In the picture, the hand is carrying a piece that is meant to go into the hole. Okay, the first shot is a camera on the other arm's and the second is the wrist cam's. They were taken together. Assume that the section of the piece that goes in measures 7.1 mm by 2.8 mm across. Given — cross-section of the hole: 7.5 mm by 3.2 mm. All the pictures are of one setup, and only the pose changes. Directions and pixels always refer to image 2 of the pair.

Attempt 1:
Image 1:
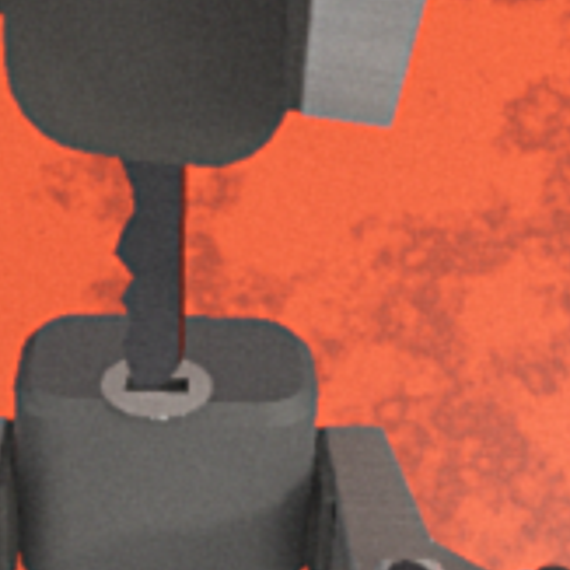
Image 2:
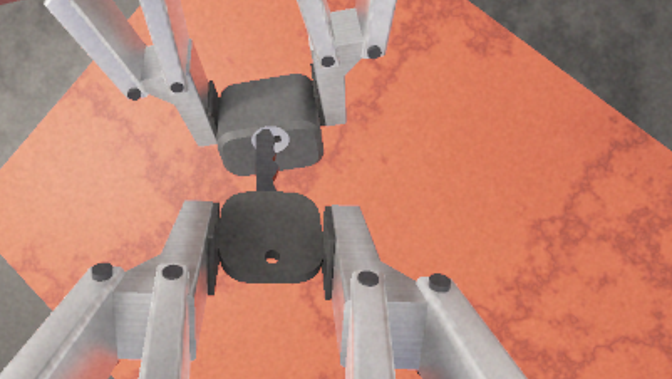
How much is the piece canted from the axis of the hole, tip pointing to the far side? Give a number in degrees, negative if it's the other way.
1
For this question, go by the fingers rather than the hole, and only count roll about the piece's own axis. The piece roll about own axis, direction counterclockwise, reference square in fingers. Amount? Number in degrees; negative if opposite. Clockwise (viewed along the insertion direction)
-2
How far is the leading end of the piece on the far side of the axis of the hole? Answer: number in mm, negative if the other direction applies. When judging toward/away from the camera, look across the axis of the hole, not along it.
-11.7
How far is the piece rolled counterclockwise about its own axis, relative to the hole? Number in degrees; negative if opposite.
-15
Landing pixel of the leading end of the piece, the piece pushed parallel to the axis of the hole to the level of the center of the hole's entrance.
(265, 115)

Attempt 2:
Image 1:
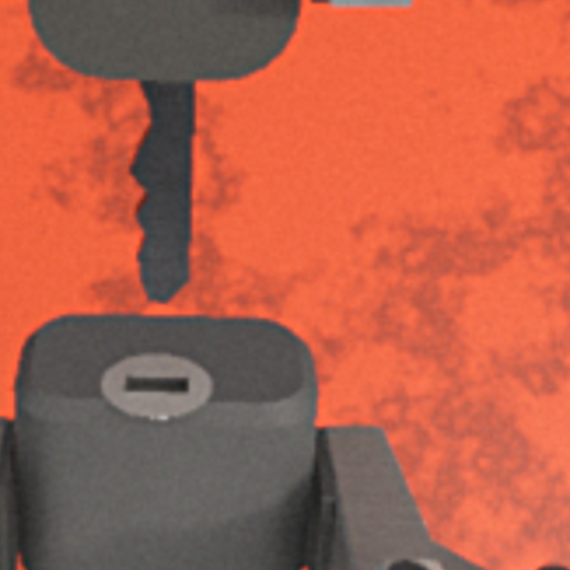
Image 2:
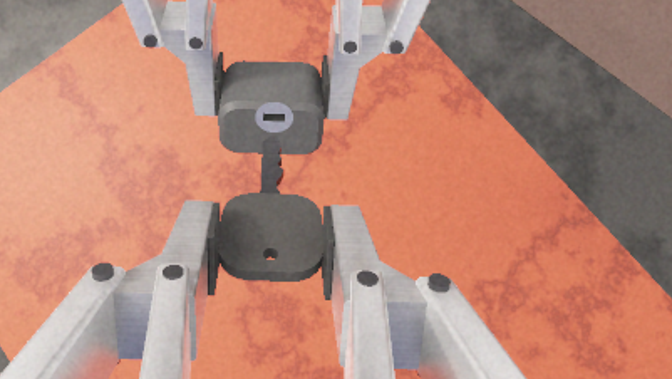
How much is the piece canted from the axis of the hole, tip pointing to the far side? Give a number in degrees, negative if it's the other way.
0
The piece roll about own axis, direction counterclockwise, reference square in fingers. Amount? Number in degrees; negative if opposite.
0
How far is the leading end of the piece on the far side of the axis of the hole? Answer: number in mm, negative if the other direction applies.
0.0
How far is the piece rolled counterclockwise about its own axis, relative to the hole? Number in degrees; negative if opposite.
0
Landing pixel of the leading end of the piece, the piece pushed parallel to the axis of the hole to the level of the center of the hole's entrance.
(274, 117)

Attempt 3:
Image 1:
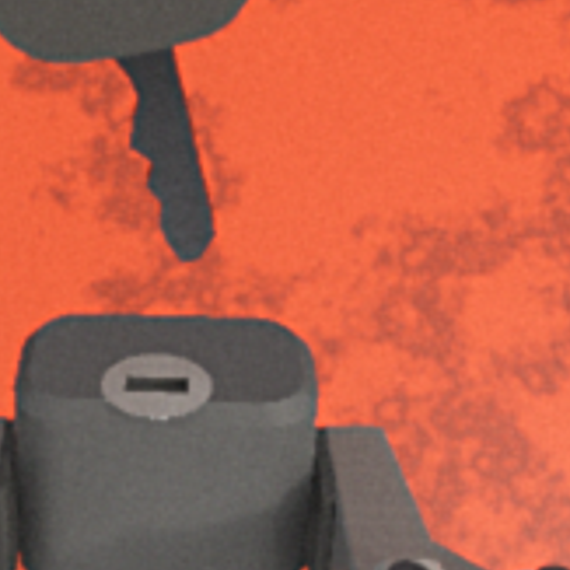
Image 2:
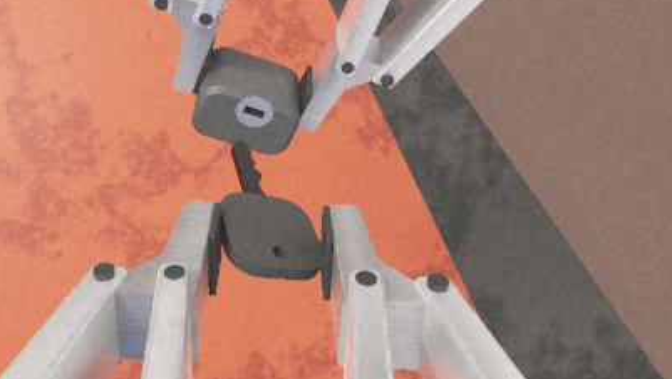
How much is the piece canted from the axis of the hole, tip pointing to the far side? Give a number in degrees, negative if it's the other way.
3
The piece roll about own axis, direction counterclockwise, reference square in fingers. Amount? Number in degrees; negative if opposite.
-21
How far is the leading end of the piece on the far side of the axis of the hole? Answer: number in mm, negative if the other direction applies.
1.2
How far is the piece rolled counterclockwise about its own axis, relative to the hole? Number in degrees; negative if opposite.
-1
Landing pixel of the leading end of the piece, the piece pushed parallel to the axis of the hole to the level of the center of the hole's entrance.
(242, 113)

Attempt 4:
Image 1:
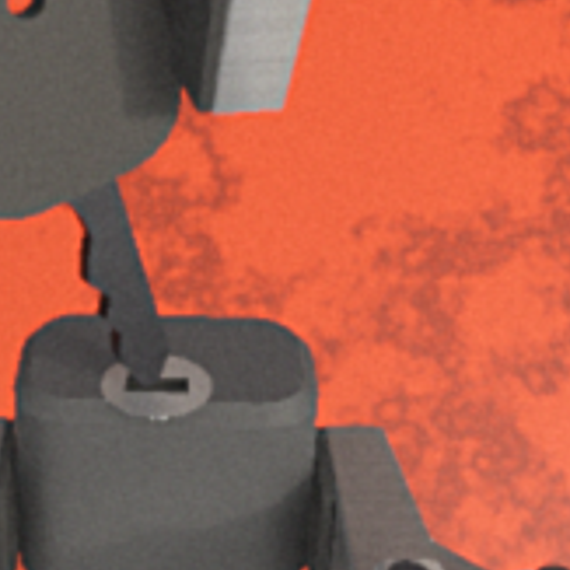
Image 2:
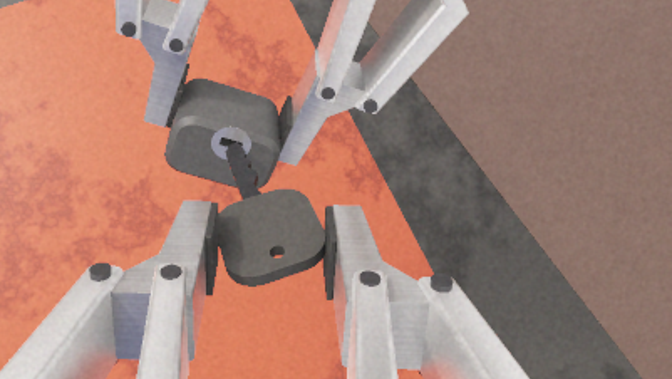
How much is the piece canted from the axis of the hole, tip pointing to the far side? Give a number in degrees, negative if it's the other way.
-1
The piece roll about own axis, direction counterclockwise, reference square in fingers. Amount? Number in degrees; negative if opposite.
10
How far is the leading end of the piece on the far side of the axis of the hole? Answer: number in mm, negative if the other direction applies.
0.6
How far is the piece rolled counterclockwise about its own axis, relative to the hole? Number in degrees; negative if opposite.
29
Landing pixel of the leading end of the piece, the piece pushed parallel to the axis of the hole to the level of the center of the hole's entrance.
(234, 145)

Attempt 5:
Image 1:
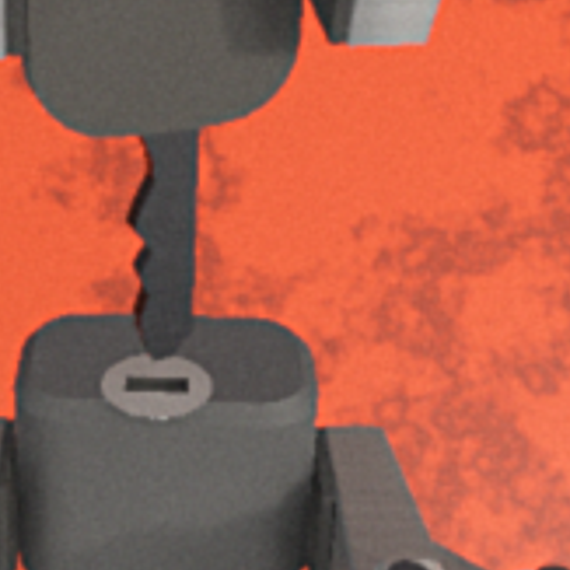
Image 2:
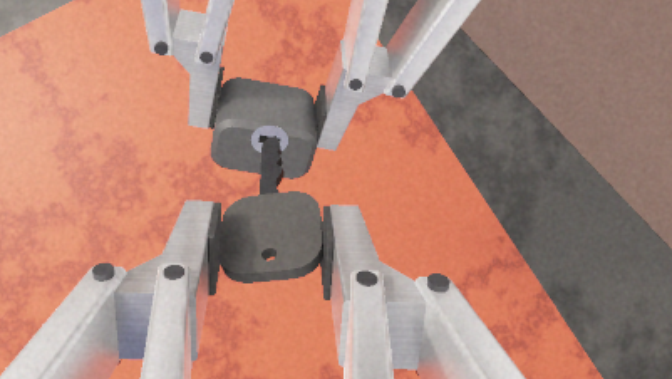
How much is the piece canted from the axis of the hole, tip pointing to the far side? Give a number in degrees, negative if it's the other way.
0
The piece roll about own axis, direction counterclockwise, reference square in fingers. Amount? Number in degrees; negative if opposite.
11
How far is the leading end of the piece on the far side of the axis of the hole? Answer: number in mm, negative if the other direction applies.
-8.4
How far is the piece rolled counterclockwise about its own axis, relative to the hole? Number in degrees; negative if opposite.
21
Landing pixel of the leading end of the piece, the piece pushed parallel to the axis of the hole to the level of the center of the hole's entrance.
(274, 121)
